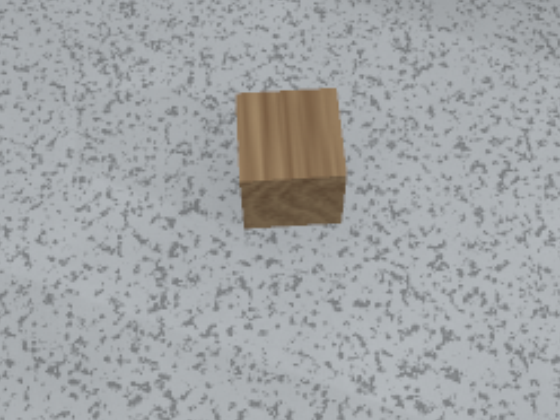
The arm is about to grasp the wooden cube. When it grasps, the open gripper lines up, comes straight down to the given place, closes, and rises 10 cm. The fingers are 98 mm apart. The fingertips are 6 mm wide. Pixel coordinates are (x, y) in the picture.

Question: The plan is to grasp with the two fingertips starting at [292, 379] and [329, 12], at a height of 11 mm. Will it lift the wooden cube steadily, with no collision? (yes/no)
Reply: yes
